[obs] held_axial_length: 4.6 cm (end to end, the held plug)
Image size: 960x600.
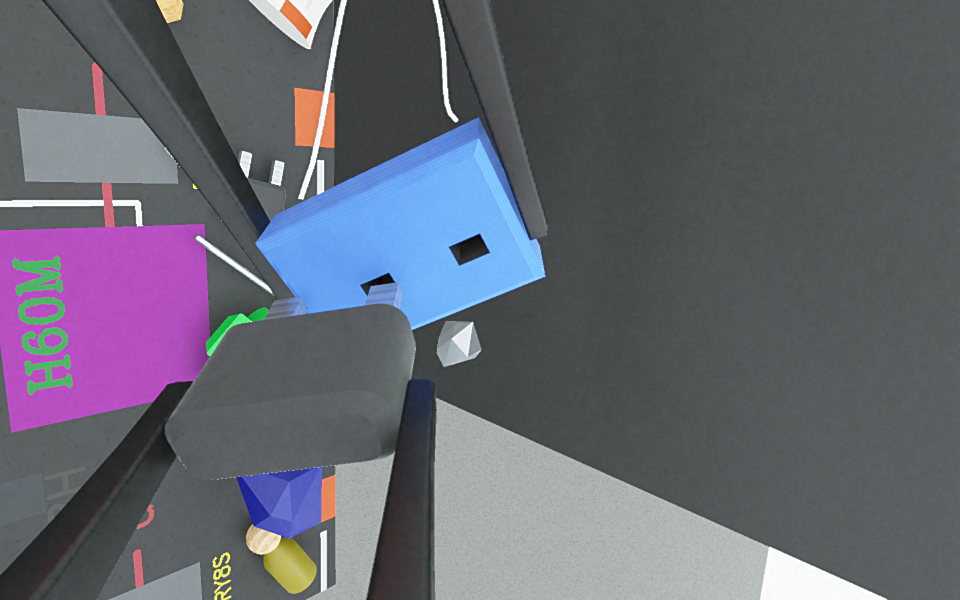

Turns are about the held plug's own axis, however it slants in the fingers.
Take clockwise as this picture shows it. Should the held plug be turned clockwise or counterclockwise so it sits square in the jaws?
clockwise
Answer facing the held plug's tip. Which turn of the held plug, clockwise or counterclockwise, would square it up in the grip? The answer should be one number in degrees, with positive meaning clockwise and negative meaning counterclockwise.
-9
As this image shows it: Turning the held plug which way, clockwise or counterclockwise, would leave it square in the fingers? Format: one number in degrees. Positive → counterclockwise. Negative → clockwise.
-9
